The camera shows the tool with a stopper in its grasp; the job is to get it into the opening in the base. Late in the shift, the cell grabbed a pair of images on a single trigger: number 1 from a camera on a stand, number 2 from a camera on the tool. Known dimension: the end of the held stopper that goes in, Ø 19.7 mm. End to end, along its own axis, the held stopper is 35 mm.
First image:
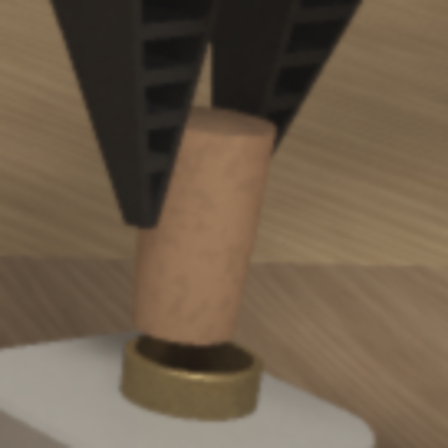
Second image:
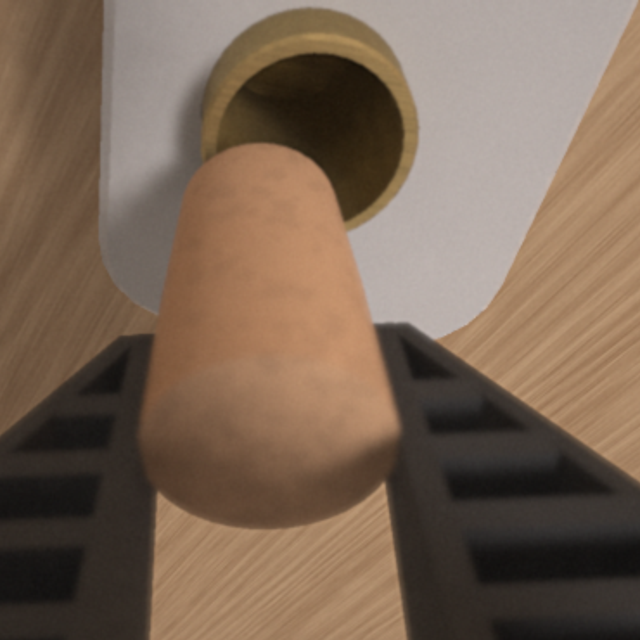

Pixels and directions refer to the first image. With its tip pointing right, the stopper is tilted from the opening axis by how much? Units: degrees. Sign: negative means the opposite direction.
0

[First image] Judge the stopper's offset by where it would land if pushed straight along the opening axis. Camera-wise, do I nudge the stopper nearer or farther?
nearer

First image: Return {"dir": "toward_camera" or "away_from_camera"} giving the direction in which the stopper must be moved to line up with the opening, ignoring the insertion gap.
{"dir": "toward_camera"}

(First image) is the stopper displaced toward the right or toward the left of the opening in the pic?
toward the left

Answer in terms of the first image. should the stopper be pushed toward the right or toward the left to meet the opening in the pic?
toward the right

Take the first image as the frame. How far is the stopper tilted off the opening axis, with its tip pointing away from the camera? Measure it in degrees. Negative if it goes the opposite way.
-1
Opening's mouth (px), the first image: [194, 353]
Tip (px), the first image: [182, 328]
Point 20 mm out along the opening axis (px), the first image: [210, 235]
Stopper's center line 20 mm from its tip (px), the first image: [199, 211]
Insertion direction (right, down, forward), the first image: [-0.11, 0.90, 0.42]
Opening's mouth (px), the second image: [310, 149]
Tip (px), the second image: [258, 217]
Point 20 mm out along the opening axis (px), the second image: [328, 257]
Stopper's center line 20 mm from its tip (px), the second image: [264, 332]
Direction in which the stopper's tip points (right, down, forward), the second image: [-0.02, -0.72, 0.69]
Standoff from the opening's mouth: 1.4 mm
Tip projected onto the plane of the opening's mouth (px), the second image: [258, 210]
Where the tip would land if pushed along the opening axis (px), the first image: [181, 336]
